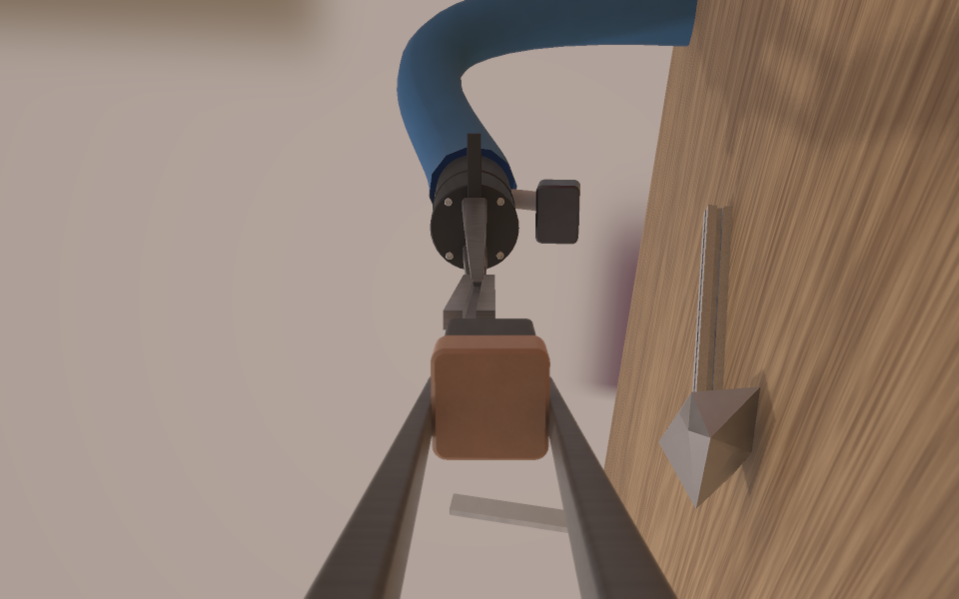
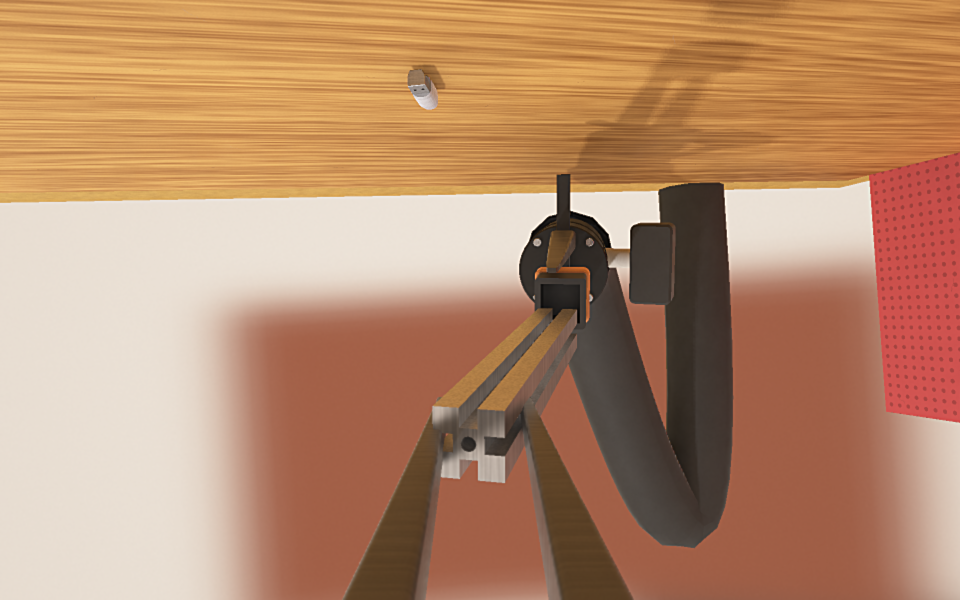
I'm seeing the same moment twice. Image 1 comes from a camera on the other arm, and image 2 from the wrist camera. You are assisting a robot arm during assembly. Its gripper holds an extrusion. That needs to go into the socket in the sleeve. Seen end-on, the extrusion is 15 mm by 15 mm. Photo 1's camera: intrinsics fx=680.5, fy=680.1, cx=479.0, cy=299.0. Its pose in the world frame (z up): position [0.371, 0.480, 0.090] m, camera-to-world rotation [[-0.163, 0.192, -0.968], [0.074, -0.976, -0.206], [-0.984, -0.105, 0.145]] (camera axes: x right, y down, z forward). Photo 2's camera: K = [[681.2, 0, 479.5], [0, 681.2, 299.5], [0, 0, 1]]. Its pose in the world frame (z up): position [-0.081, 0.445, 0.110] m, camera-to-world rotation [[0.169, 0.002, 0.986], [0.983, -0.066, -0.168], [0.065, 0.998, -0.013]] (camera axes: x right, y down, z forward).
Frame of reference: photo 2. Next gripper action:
Swing the extrusion's tail end 5 deg right, pivoting on its tip. Move the extrusion 6 mm up in the image. Then guide it straight in.

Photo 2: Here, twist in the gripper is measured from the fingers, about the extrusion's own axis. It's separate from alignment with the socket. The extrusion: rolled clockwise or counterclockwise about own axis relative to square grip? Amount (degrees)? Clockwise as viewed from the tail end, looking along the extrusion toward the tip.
0 deg

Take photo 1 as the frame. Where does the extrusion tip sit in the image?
[469, 336]

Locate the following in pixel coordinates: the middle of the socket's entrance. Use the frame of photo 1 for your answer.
[490, 359]

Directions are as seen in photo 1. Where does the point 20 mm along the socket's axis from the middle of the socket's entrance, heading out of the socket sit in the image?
[490, 339]

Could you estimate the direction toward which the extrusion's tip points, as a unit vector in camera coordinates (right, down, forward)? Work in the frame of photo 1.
[-0.02, 0.12, -0.99]

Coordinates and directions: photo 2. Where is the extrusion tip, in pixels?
[557, 327]

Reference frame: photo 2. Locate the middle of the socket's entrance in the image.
[560, 303]

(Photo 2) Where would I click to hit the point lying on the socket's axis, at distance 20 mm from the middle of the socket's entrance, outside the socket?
[557, 311]

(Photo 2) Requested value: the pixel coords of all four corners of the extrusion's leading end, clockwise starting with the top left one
[538, 308], [577, 309], [576, 347], [538, 346]

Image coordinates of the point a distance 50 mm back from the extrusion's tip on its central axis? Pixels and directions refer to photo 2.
[535, 356]

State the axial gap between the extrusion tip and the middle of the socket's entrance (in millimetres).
23 mm

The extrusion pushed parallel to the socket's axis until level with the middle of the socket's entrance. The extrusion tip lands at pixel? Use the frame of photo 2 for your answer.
[560, 317]

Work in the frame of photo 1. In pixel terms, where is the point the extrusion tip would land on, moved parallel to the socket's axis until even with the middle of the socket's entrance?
[466, 359]
